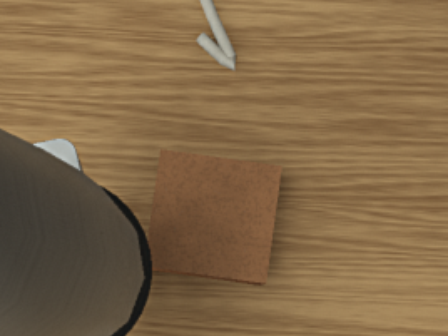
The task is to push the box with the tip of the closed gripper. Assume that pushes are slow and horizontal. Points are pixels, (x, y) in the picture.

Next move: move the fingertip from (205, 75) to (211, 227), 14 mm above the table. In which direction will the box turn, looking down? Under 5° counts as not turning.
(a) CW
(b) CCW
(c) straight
c
